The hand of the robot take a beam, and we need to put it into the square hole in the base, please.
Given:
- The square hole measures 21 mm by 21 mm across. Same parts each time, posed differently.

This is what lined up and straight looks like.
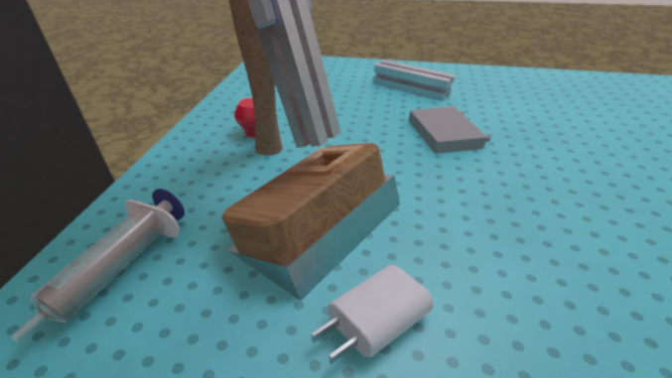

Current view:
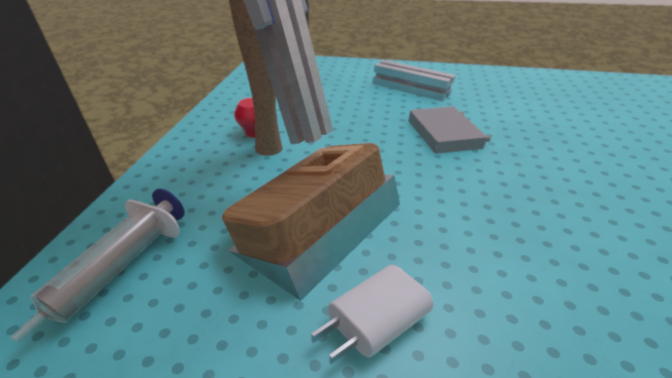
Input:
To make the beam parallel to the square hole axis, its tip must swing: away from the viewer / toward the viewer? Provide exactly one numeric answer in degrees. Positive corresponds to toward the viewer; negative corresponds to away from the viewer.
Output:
0
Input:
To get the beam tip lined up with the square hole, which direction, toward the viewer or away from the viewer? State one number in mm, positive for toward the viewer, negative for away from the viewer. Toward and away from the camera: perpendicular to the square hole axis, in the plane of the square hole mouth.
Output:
+10.1
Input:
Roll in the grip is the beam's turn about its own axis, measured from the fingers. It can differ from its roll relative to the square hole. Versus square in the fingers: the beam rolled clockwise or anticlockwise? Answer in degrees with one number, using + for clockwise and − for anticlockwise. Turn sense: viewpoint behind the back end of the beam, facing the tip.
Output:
-4
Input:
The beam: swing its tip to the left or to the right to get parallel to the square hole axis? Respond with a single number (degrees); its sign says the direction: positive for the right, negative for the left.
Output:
+1
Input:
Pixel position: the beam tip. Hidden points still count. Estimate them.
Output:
(311, 137)
